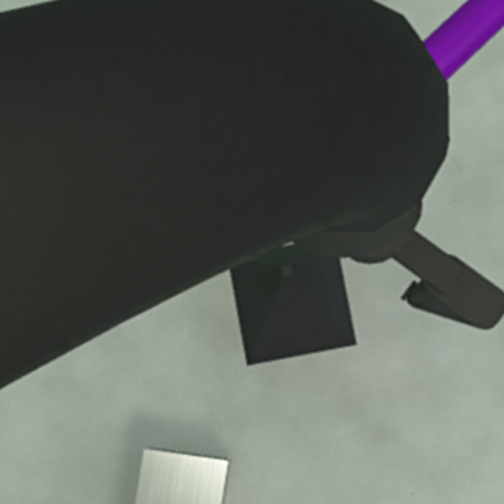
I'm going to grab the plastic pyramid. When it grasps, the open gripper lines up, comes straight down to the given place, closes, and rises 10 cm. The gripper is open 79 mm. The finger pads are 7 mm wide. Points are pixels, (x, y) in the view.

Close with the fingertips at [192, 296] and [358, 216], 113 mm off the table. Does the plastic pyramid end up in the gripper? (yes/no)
no
